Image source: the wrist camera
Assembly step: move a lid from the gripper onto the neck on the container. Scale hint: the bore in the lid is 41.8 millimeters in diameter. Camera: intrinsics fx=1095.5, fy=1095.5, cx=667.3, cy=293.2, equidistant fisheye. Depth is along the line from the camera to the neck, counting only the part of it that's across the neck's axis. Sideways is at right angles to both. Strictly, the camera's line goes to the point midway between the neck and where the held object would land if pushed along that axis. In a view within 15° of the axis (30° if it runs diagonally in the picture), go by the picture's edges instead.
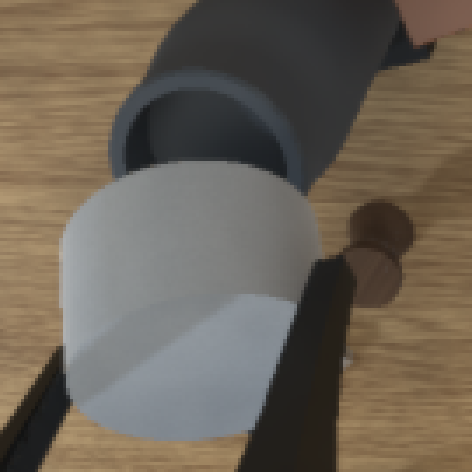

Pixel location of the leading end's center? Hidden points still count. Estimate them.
[189, 246]
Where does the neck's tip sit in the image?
[204, 168]
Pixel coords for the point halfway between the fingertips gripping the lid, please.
[199, 309]
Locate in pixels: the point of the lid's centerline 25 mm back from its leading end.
[205, 372]
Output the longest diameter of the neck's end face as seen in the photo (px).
200 px
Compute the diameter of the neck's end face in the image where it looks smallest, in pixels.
170 px
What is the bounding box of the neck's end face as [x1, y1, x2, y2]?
[111, 75, 301, 255]
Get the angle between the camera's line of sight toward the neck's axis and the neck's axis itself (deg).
33.8°
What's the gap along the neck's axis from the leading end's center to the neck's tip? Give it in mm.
22.9 mm
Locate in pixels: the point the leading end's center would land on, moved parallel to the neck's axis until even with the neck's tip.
[226, 182]
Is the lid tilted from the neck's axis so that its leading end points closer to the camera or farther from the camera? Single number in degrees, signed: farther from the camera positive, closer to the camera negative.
-9.4
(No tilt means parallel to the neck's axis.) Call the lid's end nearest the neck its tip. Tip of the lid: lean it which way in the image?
Right
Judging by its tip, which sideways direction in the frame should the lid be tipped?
Right
